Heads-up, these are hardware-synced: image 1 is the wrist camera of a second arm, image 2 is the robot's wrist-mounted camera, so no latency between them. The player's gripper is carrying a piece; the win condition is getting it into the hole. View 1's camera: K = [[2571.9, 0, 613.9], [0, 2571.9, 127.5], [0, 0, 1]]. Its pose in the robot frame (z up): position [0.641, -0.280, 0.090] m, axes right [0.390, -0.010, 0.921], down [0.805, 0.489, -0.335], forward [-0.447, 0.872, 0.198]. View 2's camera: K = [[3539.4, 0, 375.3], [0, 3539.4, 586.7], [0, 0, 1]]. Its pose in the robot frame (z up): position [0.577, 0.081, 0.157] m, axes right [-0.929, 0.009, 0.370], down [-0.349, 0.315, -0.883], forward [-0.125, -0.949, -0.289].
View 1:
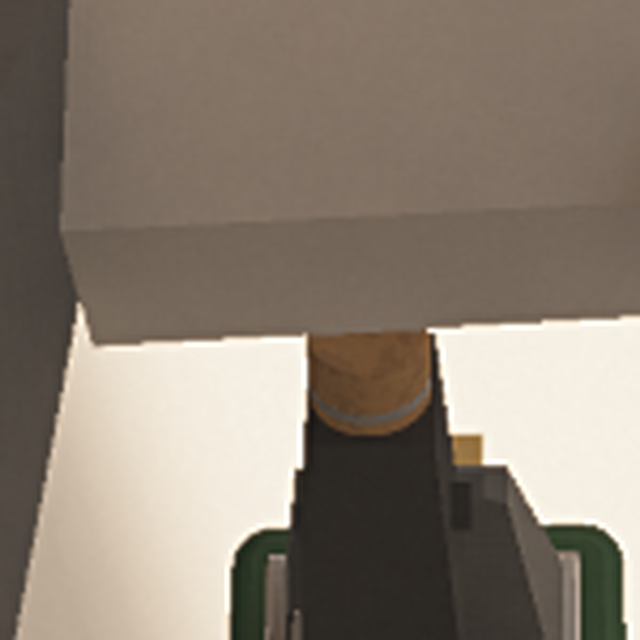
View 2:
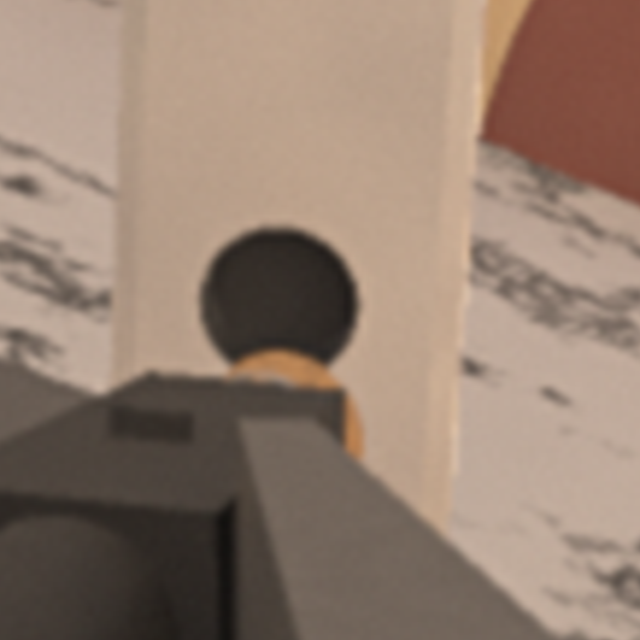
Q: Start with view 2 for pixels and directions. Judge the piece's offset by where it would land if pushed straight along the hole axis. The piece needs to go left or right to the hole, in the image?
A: Left
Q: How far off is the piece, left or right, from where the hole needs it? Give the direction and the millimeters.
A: 2.5 mm right
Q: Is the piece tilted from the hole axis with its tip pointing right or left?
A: Right
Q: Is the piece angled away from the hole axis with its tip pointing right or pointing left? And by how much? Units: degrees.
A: Right, 13°
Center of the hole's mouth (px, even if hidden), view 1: [374, 207]
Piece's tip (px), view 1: [366, 328]
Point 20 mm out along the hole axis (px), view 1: [385, 349]
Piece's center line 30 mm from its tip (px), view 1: [383, 575]
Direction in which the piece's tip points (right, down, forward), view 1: [0.02, -0.73, -0.69]
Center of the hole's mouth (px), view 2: [279, 304]
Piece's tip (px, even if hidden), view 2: [286, 431]
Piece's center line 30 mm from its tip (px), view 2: [91, 607]
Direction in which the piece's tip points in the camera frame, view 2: [0.29, -0.32, 0.90]
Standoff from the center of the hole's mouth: 20.8 mm
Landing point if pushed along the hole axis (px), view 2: [314, 329]
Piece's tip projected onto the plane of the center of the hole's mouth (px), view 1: [353, 179]
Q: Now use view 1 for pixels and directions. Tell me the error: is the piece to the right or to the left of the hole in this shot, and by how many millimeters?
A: To the left, 1.3 millimeters
